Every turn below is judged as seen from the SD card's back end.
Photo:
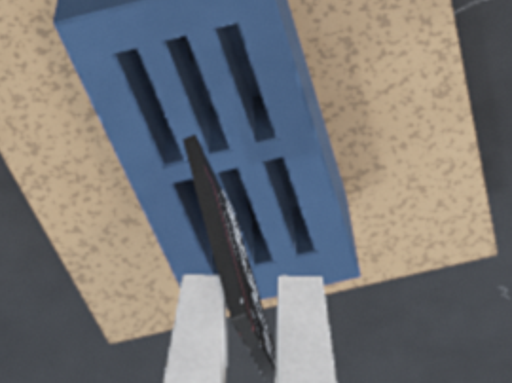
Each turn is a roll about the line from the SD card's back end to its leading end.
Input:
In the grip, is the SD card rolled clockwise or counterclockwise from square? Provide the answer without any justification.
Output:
counterclockwise
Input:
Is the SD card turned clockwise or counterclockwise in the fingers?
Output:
counterclockwise
